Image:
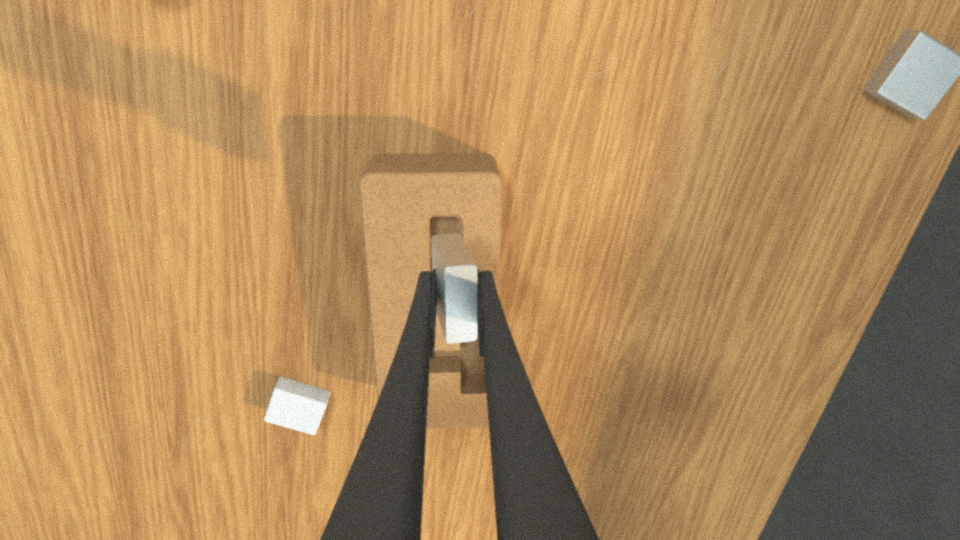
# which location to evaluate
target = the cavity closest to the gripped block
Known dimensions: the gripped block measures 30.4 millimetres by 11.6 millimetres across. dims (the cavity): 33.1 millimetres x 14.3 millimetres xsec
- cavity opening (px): [444, 250]
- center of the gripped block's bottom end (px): [446, 269]
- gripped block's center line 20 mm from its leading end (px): [455, 292]
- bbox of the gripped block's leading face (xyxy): [430, 232, 461, 304]
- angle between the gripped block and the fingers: 11 degrees
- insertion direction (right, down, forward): [-0.04, -0.43, 0.90]
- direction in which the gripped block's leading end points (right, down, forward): [-0.22, -0.41, 0.89]
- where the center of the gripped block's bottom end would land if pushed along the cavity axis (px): [447, 231]
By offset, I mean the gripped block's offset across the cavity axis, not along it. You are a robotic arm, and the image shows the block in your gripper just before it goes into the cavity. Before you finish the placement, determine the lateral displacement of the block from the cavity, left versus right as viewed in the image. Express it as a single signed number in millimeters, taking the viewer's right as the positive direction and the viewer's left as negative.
+1.1 mm
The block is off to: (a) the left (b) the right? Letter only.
b
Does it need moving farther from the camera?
Yes.
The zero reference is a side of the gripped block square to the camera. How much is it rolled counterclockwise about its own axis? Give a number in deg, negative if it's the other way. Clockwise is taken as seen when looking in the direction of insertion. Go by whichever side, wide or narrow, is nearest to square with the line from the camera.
-19
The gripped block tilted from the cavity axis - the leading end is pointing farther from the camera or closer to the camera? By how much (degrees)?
1 degree farther
